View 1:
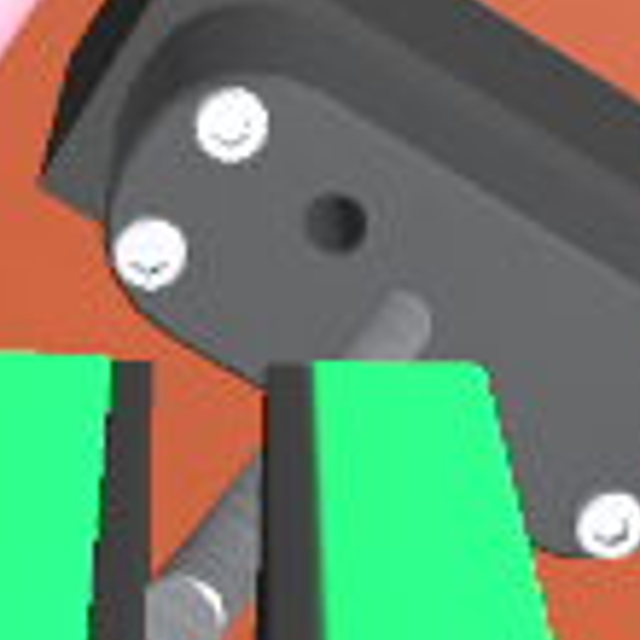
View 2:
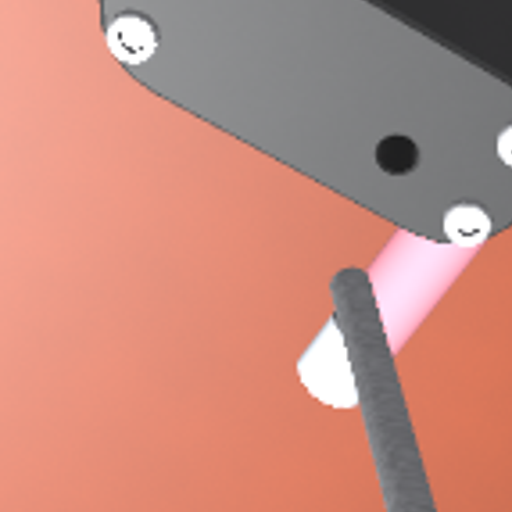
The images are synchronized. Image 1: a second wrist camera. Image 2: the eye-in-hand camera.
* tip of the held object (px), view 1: [400, 322]
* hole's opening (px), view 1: [333, 226]
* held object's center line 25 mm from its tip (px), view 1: [332, 413]
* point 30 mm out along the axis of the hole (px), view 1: [348, 349]
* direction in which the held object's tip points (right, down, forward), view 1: [0.21, -0.22, 0.95]
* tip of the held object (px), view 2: [350, 283]
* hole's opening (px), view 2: [397, 154]
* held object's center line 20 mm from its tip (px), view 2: [382, 404]
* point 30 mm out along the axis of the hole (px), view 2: [383, 288]
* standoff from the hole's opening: 27.2 mm
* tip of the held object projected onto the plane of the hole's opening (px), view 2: [366, 163]
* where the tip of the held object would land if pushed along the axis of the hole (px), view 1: [380, 213]
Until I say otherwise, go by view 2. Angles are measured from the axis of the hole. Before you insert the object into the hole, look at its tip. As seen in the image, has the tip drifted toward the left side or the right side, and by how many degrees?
The left side, 13.3 degrees
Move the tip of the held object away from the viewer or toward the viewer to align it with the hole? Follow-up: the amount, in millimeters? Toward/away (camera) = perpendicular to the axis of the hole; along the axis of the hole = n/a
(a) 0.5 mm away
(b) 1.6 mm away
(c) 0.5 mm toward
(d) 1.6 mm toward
d
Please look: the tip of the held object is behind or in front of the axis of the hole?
behind
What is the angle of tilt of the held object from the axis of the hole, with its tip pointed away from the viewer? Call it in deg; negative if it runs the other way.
-3.1
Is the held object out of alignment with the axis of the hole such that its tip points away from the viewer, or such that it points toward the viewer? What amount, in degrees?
3.1° toward
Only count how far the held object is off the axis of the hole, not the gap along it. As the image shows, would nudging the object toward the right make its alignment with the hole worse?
No
